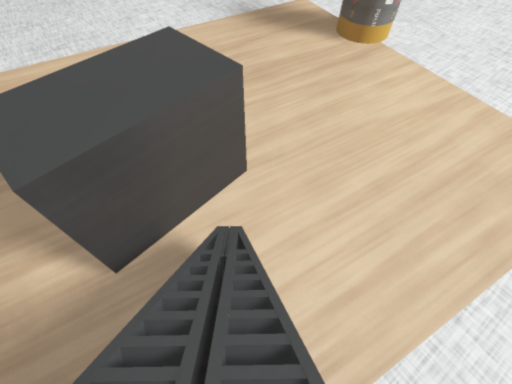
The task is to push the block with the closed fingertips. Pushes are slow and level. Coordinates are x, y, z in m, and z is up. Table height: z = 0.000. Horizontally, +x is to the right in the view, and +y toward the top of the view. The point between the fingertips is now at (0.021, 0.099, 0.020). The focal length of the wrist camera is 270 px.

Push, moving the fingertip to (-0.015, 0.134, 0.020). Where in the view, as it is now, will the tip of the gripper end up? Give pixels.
(159, 174)

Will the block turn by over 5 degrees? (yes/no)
no

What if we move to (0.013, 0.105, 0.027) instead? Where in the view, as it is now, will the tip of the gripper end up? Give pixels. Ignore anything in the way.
(209, 219)
